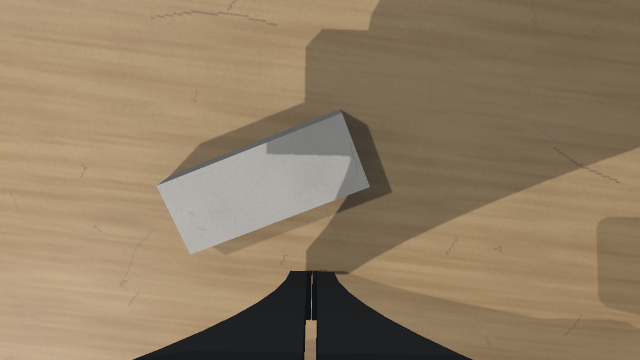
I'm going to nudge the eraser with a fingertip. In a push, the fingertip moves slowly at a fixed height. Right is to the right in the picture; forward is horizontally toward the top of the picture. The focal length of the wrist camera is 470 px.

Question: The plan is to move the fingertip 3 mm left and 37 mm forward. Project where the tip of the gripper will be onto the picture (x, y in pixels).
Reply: (299, 156)

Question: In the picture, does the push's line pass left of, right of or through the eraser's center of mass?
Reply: Right of it

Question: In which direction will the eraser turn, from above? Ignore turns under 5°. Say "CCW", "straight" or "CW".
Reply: CCW
